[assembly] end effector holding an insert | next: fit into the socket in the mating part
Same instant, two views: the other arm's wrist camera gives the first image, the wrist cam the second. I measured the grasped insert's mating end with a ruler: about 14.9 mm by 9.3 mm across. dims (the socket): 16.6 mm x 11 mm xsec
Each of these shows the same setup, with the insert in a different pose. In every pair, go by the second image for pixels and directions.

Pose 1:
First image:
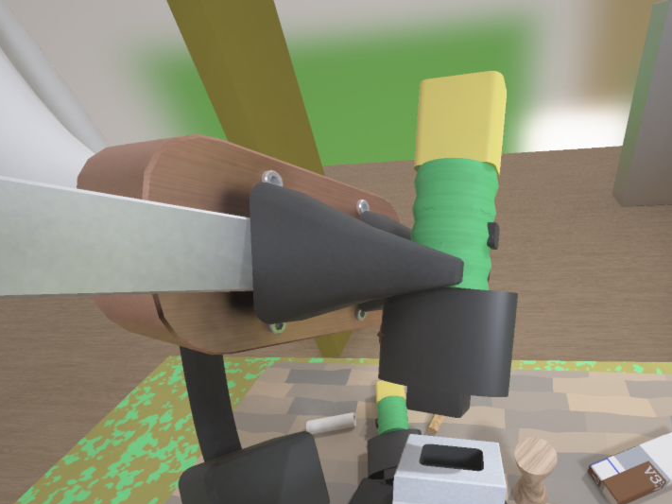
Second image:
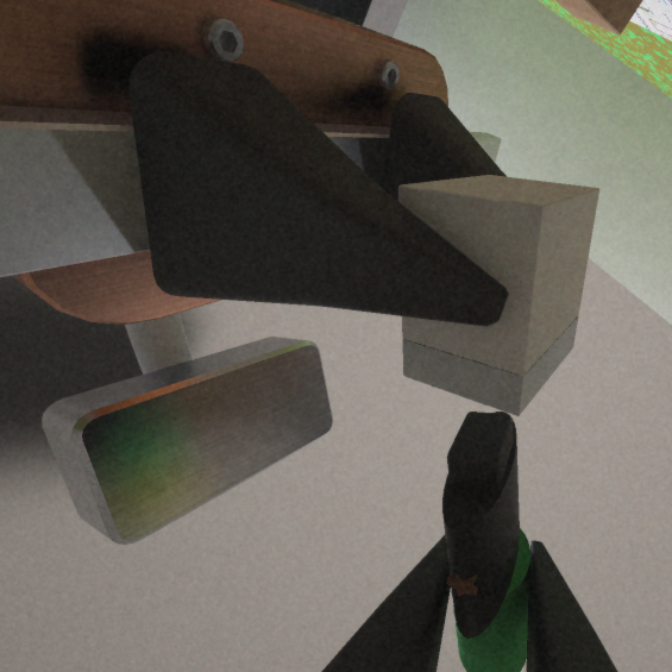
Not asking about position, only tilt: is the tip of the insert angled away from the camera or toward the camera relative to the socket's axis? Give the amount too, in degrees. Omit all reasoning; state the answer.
3.4° away
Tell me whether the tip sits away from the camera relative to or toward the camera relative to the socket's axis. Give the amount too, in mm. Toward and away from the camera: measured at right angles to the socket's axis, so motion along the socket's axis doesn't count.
4.4 mm toward

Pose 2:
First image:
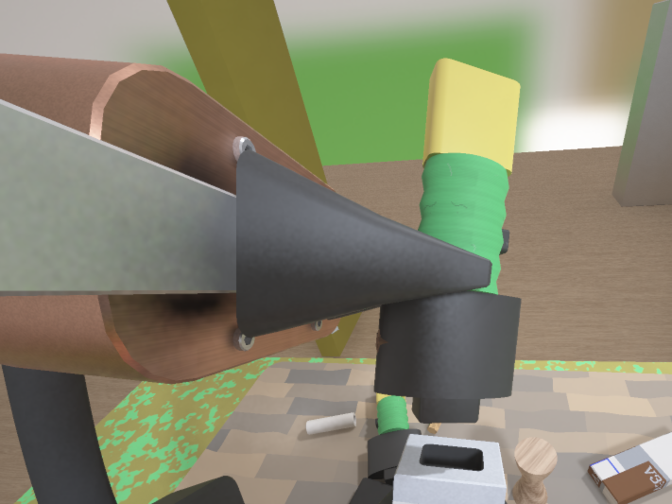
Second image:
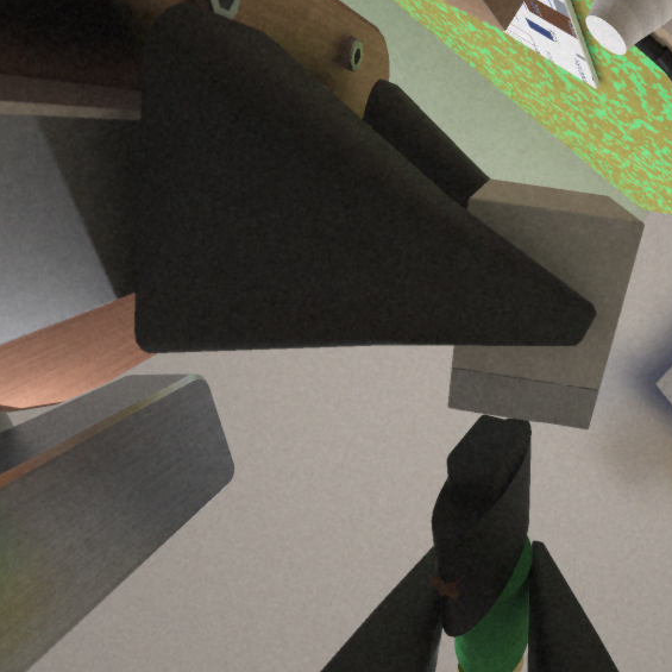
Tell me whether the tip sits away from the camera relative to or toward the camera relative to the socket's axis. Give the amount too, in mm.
2.9 mm toward

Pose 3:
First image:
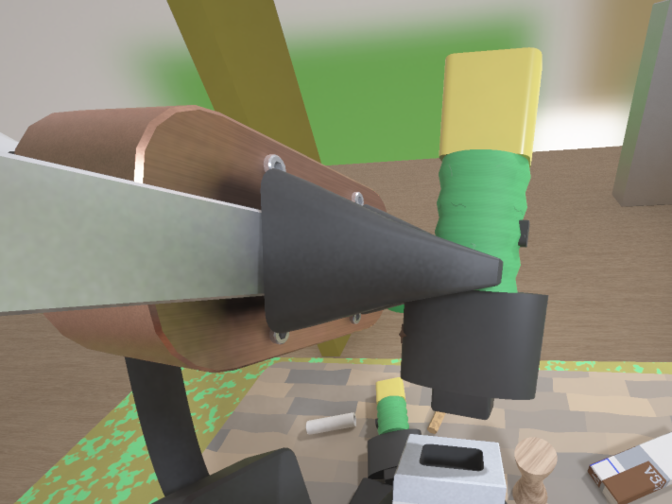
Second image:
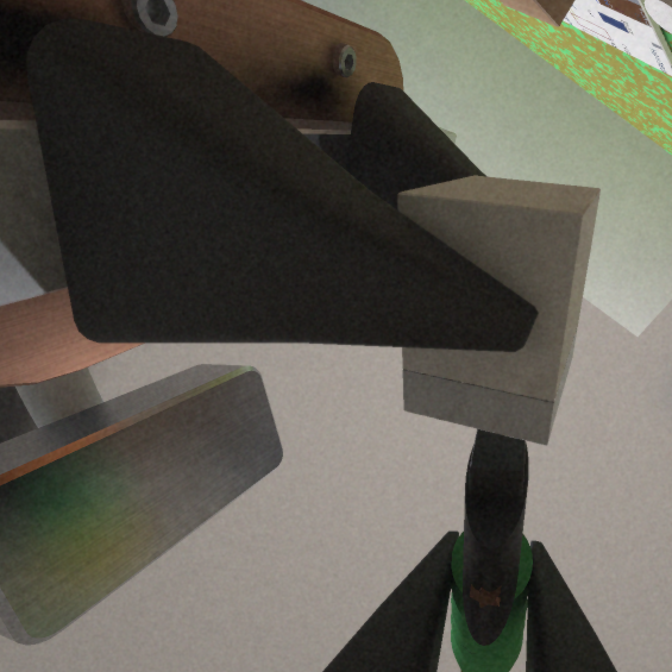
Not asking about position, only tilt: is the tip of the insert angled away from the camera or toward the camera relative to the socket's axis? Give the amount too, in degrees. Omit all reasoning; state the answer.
0.3° away
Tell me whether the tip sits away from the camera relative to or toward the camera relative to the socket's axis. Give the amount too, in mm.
1.4 mm away
